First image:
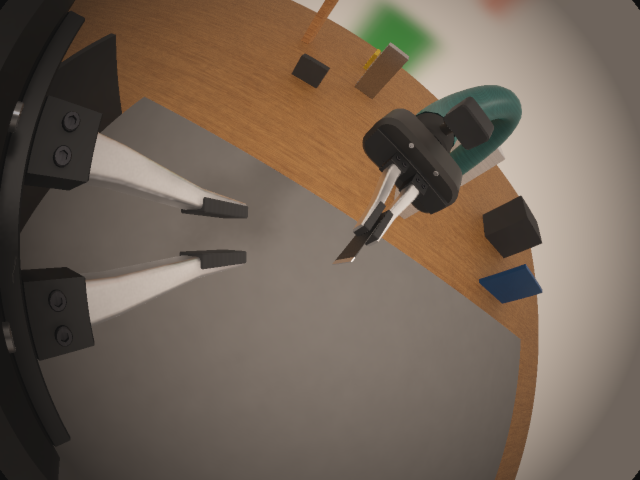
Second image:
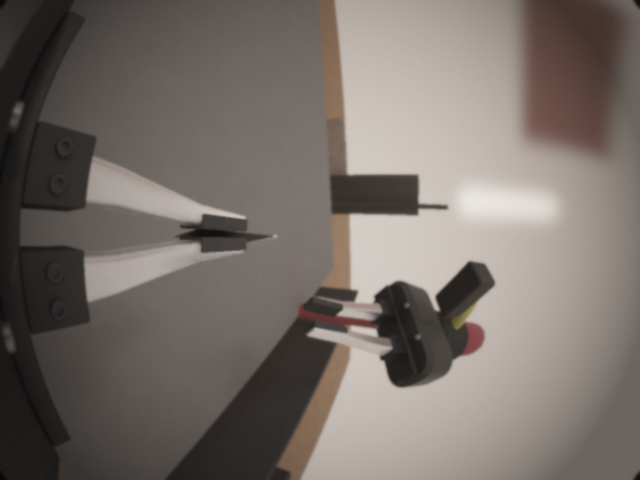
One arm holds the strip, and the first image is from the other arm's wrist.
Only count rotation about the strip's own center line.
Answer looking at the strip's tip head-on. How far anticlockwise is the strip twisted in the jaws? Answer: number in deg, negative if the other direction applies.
-13
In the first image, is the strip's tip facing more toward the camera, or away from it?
Toward
